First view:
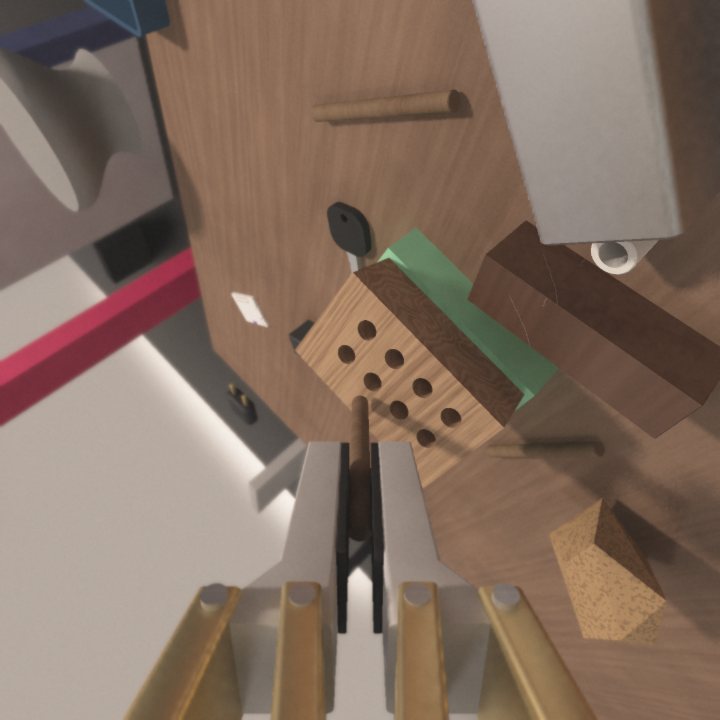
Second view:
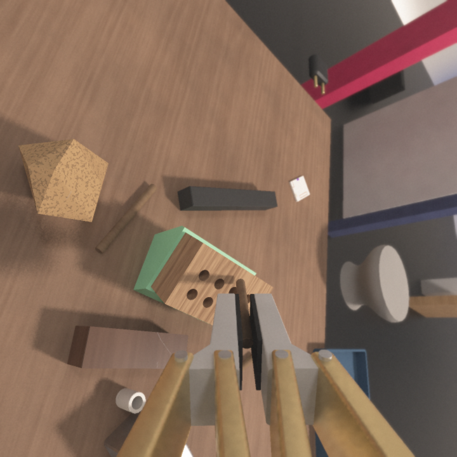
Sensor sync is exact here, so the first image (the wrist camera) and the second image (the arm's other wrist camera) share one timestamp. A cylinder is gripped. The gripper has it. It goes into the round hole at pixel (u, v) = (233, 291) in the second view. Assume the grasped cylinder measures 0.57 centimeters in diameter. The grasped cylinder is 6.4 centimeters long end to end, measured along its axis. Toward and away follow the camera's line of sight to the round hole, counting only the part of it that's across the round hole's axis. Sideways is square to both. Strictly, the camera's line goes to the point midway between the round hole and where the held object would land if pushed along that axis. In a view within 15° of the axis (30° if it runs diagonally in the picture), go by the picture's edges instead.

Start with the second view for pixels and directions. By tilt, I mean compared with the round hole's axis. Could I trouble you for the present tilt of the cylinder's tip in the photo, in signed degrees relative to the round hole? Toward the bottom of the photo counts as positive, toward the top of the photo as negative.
-19°
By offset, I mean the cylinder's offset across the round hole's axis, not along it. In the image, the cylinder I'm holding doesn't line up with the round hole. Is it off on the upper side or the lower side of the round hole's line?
upper
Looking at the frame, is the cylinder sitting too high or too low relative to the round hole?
Too high
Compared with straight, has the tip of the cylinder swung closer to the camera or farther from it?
farther
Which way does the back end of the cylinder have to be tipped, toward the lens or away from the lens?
Away from the lens
